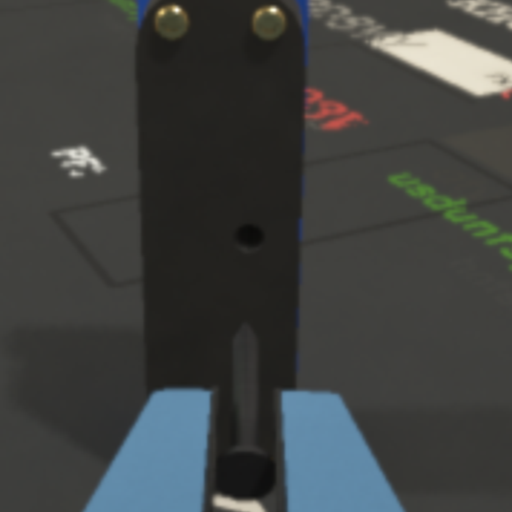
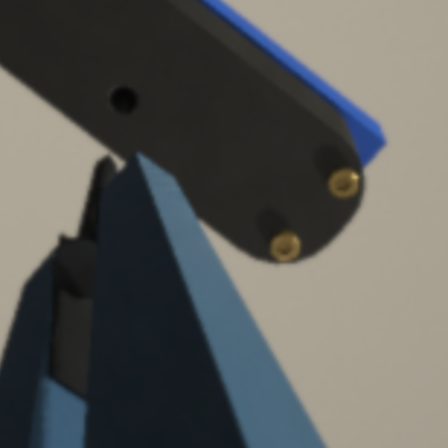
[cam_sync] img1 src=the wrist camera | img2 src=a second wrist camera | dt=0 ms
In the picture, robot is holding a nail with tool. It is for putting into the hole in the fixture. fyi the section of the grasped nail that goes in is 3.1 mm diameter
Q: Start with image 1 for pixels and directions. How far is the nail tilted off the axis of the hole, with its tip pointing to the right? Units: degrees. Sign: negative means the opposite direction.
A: 0
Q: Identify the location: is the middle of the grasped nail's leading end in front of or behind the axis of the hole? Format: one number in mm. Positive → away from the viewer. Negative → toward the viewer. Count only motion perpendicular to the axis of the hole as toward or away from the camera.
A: 0
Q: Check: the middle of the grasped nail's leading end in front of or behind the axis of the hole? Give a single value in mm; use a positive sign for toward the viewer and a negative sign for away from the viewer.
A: 0
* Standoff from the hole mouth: 25 mm
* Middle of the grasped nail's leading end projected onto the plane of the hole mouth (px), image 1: [246, 239]
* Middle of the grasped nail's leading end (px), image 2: [108, 155]
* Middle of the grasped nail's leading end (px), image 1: [245, 323]
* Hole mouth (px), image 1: [249, 238]
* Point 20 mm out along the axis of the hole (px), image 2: [112, 145]
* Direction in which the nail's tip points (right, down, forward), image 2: [0.11, -0.25, 0.96]
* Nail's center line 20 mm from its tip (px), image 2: [94, 218]
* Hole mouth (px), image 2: [122, 99]
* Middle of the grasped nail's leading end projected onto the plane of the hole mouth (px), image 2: [122, 96]
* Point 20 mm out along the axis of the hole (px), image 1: [248, 301]
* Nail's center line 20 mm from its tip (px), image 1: [245, 408]
